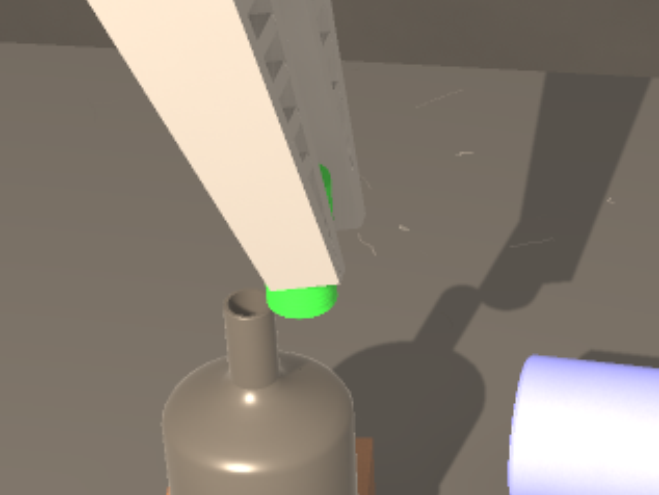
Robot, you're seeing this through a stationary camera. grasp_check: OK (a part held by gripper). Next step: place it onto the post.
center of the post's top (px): (248, 302)
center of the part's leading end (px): (302, 297)

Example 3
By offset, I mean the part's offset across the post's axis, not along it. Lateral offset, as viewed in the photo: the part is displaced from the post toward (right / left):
Right

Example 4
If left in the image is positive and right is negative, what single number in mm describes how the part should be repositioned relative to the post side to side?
+10.7 mm
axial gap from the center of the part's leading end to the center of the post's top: 0.2 mm
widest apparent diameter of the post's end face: 52 px
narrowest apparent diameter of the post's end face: 31 px
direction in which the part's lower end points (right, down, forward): [-0.04, 0.81, 0.58]
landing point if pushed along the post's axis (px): (302, 298)
